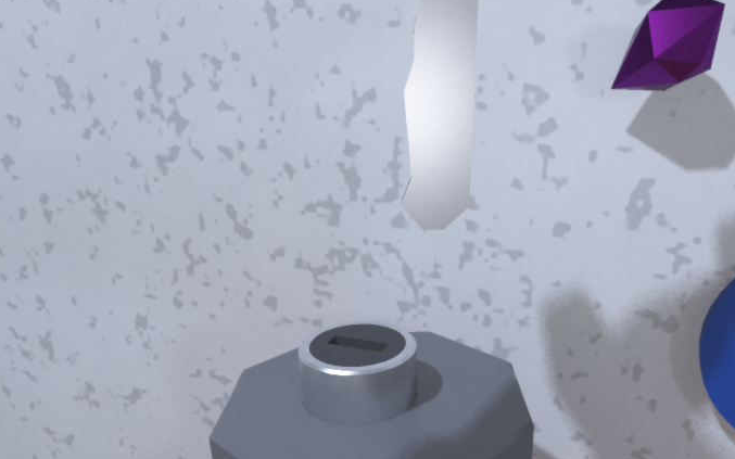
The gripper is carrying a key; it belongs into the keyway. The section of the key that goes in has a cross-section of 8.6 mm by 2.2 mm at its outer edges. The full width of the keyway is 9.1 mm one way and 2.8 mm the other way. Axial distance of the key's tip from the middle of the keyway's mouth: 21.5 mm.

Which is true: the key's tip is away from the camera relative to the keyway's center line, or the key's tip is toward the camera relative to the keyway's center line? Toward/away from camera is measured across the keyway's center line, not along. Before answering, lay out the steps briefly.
Leading end at (432, 226), keyway at (357, 344)
Gap along the axis ≈ 21.5 mm
Pushed straight in, it lands at (433, 381)
Its miss has a component of 40.2 px toward the camera
Scale that way ≈ 3.28 px/mm
Offset = 40.2 / 3.28 = 12.3 mm
Answer: toward
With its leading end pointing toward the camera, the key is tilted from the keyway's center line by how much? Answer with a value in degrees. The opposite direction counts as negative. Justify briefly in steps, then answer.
If it were straight, the key would be seen about 75° from end-on
It's seen about 69° from end-on
Its tail end leans 75 - 69 = 6° toward the camera, so its leading end points away from the camera
Answer: -6
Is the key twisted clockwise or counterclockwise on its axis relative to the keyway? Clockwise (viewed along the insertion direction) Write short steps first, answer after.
Across its leading end, its midline runs from (422, 226) to (443, 226)
Matched to the keyway, that would run from (422, 224) to (442, 227)
So it's rolled about 19° counterclockwise
Answer: counterclockwise
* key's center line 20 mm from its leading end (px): (435, 51)
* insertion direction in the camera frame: [0.00, 0.94, 0.35]
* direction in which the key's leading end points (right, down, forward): [-0.02, 0.90, 0.44]
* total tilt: 6°
